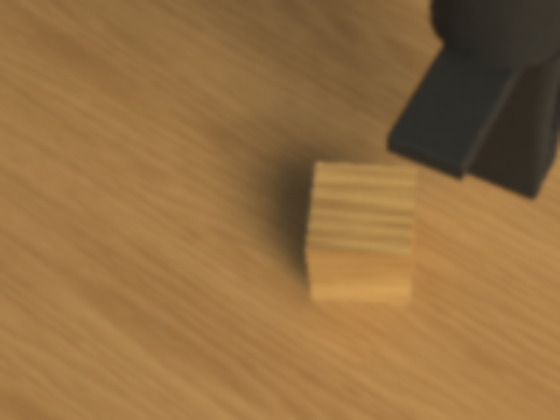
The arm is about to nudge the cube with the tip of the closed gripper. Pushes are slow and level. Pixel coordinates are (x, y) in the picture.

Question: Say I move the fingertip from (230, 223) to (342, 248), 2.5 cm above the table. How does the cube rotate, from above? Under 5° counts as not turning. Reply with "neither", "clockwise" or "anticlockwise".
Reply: anticlockwise
